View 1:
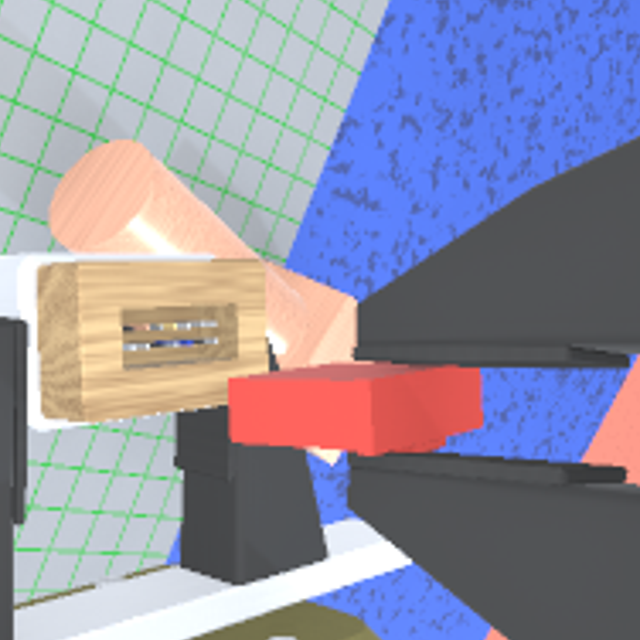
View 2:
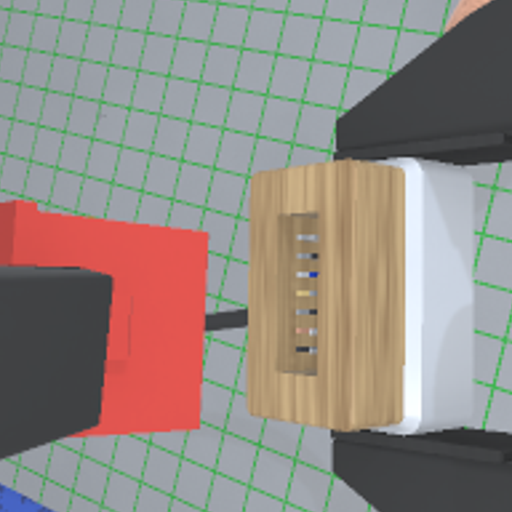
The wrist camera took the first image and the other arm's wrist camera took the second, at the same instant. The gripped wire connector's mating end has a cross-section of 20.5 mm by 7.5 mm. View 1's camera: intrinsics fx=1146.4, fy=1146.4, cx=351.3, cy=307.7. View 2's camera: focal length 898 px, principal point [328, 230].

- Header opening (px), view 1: [183, 335]
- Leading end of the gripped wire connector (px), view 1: [285, 400]
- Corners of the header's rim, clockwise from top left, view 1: [120, 308], [236, 303], [239, 359], [123, 370]
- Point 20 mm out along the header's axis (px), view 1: [287, 334]
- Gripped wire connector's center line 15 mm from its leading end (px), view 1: [383, 403]
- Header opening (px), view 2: [296, 293]
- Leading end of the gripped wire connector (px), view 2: [185, 328]
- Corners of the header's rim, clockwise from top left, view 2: [277, 215], [318, 211], [316, 376], [275, 372]
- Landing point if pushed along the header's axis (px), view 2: [338, 325]
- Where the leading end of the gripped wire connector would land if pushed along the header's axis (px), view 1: [163, 394]
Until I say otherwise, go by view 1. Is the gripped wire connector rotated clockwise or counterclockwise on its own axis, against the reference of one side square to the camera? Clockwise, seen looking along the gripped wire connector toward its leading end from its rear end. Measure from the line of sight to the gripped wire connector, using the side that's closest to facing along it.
Counterclockwise
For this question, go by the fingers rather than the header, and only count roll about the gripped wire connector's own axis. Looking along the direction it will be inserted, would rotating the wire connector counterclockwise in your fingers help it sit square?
No
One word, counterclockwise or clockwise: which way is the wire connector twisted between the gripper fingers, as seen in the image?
counterclockwise
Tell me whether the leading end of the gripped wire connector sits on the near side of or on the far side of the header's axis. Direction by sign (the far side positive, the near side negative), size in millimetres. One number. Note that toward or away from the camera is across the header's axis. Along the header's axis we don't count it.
-3.2
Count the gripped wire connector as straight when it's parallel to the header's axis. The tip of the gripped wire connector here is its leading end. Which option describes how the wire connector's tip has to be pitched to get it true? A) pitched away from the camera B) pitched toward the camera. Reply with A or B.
A
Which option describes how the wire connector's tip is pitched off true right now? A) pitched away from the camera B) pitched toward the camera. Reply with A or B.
B
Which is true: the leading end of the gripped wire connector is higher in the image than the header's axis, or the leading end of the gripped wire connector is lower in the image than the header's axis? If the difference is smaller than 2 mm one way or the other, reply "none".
Lower
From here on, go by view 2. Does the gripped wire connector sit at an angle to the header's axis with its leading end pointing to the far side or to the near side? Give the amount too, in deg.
0°
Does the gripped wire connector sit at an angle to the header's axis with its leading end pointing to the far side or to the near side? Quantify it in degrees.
0°
